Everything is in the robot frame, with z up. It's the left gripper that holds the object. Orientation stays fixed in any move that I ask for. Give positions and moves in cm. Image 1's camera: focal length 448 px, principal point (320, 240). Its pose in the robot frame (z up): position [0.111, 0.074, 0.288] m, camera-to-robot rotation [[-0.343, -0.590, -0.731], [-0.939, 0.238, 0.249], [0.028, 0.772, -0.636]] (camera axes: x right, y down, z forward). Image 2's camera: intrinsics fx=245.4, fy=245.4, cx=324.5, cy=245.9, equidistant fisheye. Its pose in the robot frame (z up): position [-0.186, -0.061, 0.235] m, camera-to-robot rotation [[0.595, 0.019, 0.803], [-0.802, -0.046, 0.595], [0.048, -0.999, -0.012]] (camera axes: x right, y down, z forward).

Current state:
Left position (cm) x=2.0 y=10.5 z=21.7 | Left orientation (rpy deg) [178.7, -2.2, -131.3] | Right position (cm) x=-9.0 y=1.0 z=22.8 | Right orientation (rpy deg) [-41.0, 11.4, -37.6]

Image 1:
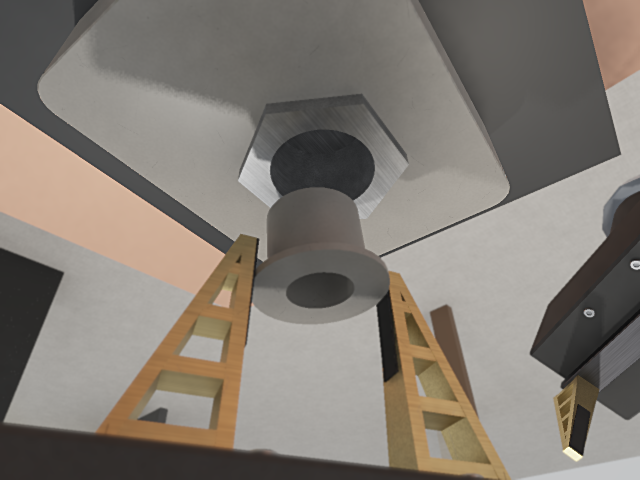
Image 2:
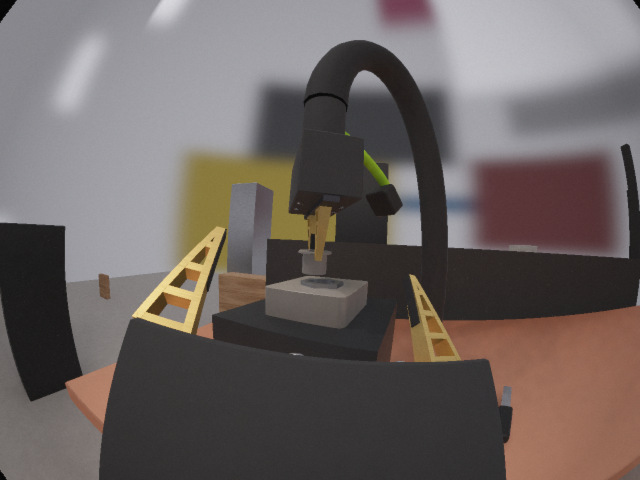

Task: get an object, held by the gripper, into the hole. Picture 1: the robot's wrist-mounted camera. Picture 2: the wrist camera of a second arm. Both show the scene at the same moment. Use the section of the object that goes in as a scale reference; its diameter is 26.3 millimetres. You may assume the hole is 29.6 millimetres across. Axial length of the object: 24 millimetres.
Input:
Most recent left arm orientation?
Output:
[178.7, -2.2, -131.3]
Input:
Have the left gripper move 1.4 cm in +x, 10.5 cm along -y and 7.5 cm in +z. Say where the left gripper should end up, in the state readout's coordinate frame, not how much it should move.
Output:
x=3.4 y=0.0 z=29.2
